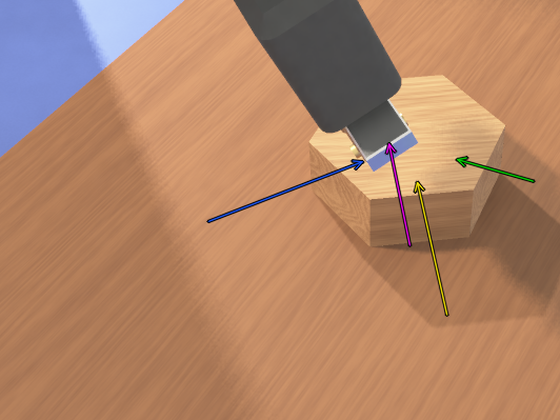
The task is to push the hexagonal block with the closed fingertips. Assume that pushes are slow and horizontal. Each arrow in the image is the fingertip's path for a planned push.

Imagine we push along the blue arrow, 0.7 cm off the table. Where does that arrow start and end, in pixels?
From [208, 221] to [362, 161]

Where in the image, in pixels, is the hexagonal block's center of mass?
[407, 157]

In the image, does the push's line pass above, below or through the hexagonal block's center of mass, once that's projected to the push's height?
Above it

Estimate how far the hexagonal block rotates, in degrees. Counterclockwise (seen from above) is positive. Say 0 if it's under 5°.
-15
